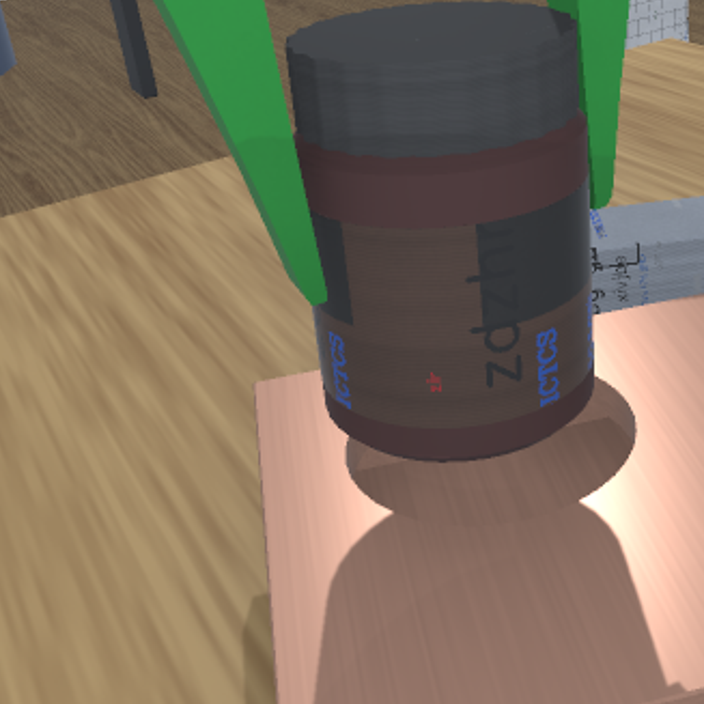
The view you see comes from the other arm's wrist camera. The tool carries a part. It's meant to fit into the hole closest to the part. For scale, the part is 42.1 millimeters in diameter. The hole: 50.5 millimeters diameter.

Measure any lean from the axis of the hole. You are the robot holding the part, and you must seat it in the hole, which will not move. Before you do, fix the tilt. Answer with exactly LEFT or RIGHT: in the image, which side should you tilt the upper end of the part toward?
LEFT
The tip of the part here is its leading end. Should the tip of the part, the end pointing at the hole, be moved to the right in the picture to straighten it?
Yes
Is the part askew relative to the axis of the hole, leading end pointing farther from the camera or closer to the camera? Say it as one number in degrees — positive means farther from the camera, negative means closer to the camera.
-2
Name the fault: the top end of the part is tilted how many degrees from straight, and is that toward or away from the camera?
2 degrees away from the camera
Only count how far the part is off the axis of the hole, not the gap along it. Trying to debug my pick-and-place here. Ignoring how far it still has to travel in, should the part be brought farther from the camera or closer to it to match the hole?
Farther
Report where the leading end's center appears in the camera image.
(460, 394)
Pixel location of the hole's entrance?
(490, 432)
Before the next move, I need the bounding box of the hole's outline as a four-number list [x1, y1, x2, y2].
[345, 358, 636, 525]
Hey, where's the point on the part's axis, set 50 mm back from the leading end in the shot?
(435, 83)
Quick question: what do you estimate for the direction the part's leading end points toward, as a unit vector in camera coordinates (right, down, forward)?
[0.06, 0.92, 0.39]
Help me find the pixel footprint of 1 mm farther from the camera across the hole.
3.2
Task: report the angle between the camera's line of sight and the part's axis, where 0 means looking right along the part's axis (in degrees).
60 degrees
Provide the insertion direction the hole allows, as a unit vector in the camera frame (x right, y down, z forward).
[0.10, 0.90, 0.42]
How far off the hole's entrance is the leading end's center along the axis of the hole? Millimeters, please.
16.0 mm
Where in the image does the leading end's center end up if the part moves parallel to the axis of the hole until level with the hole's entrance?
(471, 478)
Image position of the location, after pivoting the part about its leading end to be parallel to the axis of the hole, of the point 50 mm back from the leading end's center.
(421, 88)
